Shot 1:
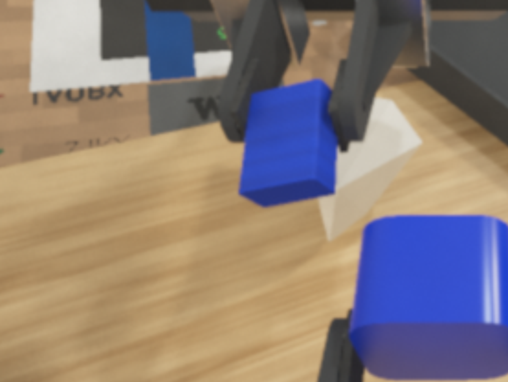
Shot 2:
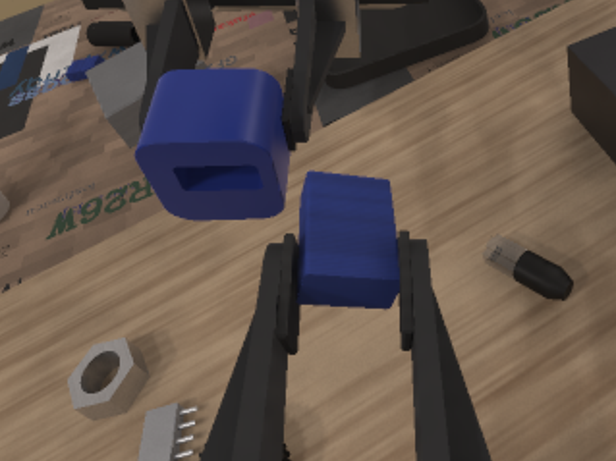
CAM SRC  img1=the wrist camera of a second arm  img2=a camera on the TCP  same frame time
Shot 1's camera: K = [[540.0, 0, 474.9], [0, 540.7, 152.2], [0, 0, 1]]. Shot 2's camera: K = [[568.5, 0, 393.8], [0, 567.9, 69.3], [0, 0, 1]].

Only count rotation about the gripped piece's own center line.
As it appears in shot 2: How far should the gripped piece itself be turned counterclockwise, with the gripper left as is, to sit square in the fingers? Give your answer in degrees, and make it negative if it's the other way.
16
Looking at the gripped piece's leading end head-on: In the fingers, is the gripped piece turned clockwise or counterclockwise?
counterclockwise
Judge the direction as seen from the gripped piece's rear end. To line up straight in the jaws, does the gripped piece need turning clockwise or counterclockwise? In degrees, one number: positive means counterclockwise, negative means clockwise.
16
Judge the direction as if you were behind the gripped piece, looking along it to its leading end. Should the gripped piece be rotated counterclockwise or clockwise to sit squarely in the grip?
counterclockwise
